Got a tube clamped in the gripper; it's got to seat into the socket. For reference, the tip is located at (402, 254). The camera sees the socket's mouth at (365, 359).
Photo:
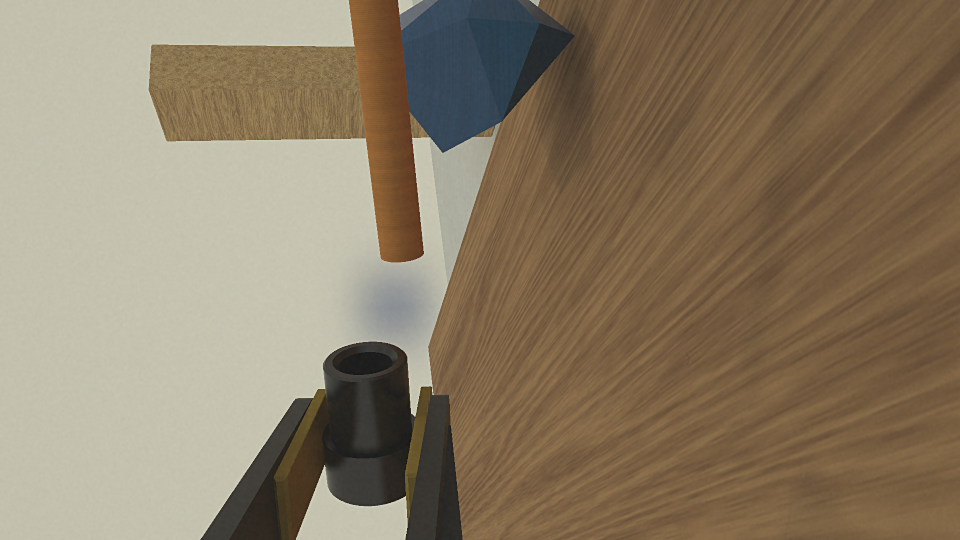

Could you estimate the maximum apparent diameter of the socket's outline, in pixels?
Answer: 54 px
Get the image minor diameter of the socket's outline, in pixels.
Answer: 24 px
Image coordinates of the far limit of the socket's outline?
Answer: (365, 347)
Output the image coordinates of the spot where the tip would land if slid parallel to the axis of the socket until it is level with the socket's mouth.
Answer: (404, 290)
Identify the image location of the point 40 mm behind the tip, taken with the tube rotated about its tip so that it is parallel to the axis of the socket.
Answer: (389, 55)
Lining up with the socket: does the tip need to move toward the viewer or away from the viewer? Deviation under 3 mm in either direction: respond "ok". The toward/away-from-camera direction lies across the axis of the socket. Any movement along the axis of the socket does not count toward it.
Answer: Toward
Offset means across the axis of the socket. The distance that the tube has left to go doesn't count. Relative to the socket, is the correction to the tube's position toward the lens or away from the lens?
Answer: Toward the lens
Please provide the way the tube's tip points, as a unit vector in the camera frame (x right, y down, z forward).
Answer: [0.07, 0.94, 0.34]
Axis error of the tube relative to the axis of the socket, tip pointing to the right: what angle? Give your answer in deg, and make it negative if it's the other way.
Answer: 2.5
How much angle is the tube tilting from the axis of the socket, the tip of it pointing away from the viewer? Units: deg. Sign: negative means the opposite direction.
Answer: -0.4
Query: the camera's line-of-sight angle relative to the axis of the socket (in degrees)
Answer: 63.1 degrees
